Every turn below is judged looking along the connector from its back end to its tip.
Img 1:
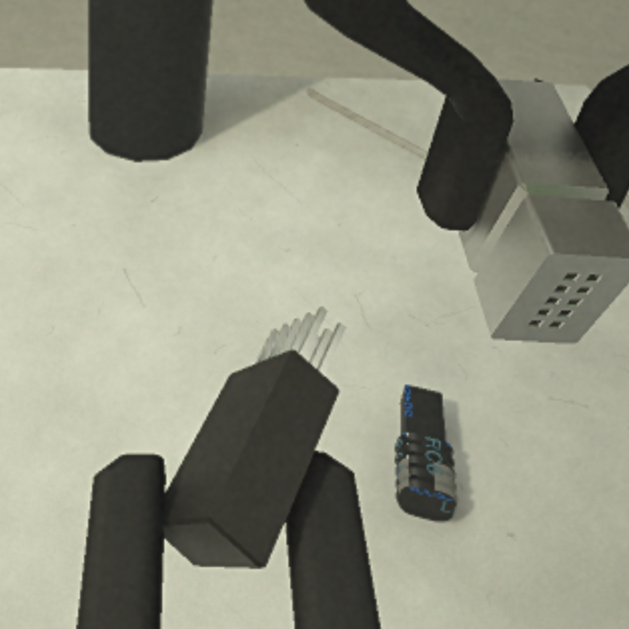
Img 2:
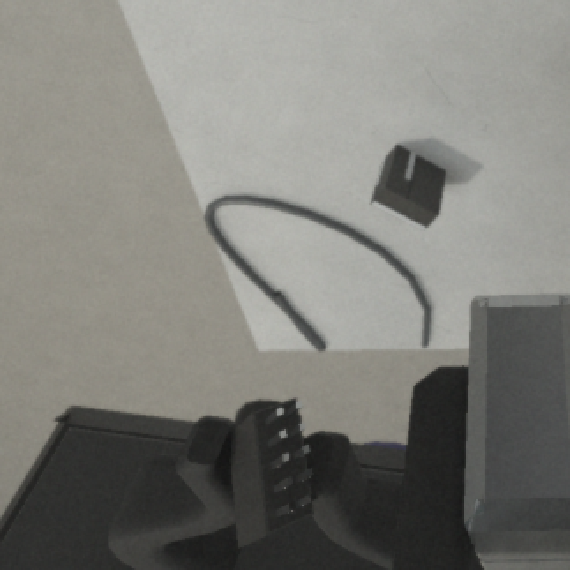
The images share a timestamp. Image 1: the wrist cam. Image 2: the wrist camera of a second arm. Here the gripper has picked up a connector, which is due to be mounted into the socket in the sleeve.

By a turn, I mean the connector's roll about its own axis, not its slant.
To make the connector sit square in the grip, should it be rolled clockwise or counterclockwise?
Counterclockwise
